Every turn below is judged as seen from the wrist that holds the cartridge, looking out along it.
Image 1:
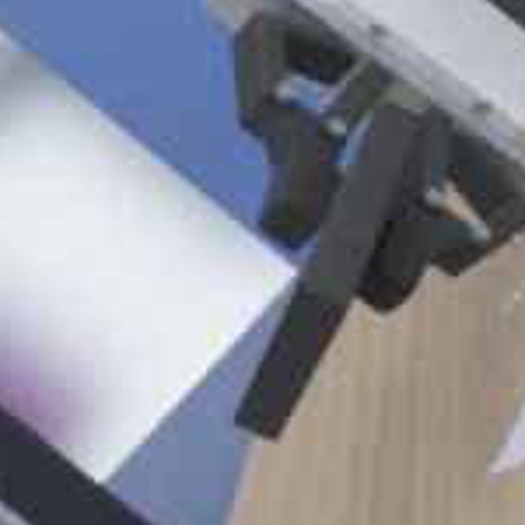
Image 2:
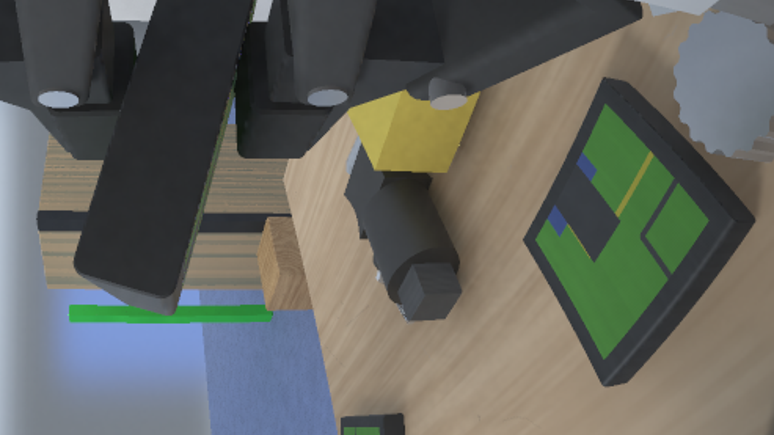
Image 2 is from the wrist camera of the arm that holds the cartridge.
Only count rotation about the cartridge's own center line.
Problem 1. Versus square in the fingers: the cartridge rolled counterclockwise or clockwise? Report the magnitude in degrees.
clockwise, 15.9°
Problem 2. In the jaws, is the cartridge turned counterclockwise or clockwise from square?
clockwise
